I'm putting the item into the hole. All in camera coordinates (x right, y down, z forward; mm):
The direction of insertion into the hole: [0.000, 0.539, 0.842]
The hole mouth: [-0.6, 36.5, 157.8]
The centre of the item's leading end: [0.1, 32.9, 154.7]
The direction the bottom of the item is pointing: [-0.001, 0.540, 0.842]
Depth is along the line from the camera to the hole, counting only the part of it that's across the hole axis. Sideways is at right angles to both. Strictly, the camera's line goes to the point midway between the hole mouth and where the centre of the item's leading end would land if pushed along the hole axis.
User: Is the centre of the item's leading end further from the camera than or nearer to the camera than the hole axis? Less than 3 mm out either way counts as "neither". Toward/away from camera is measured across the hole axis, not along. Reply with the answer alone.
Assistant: neither
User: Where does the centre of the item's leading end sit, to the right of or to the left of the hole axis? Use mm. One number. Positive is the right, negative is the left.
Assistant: +0.7
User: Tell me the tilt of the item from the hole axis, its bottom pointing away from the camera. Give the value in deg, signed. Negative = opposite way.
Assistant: 0
